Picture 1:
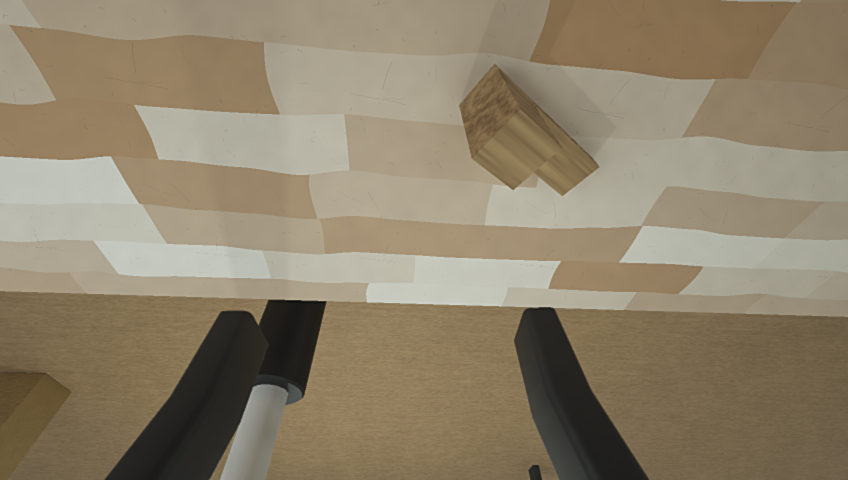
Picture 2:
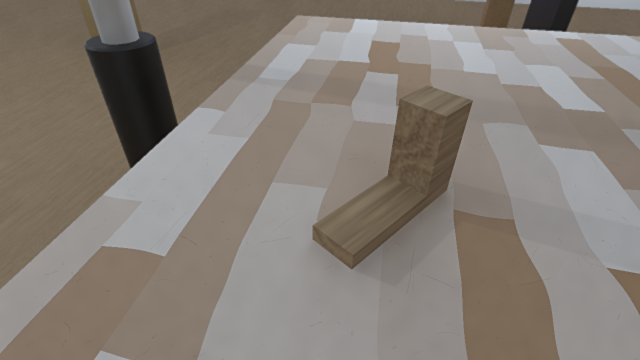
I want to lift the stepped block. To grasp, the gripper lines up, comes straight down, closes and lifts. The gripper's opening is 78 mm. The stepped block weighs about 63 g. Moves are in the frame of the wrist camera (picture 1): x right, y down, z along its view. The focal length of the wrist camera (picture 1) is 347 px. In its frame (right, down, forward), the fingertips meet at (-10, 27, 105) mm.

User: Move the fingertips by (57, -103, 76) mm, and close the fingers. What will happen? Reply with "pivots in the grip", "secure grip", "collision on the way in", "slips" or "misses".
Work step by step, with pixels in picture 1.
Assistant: Open fingertips: (438, 93) and (586, 93)
Their height above the table: 46 mm
Way in: clear.
The fingers overlap it by 25 mm from their tips.
They meet a corner or a slope.
That's too steep for friction to hold.
Answer: slips
